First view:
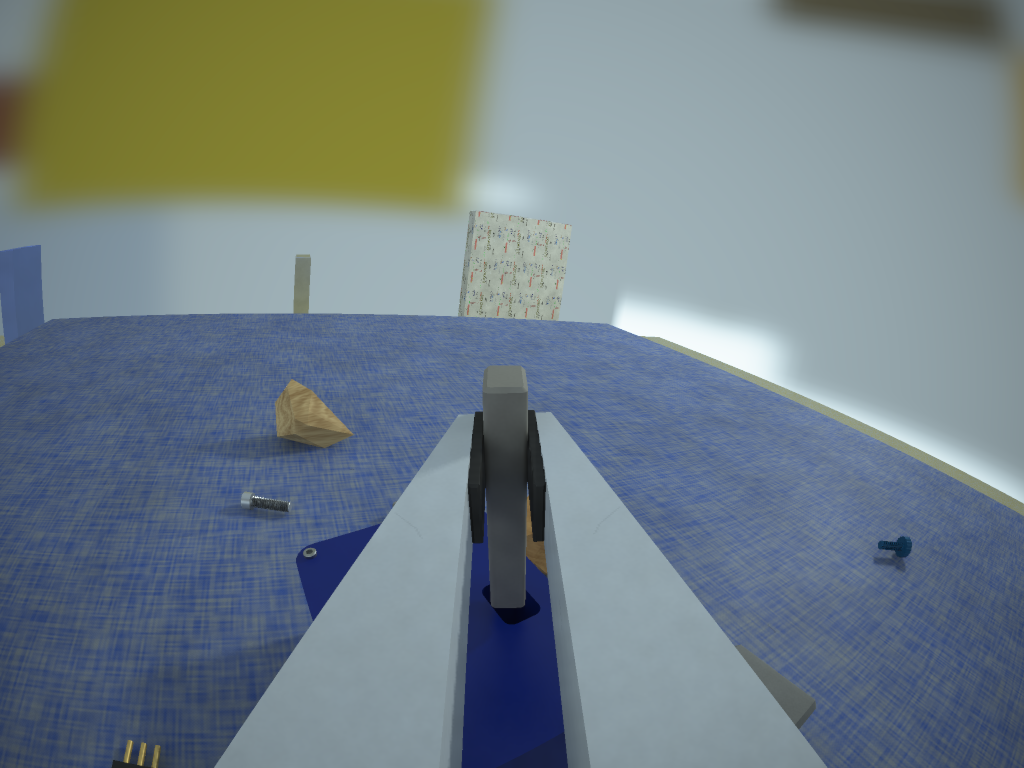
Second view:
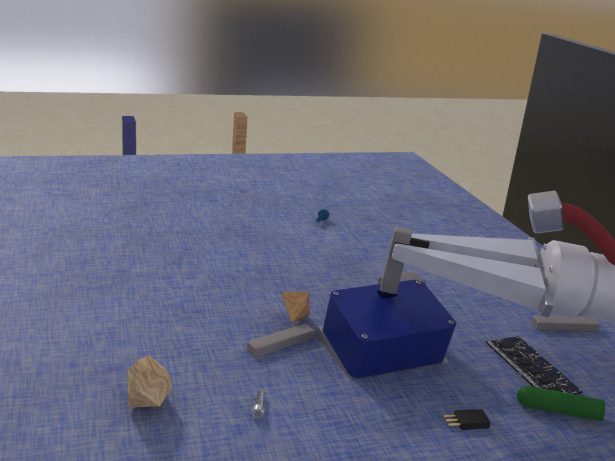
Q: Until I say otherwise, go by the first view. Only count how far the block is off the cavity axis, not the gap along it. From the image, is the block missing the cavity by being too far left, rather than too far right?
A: Yes

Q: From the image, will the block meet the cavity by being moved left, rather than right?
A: No

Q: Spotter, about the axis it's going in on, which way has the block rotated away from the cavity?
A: Clockwise
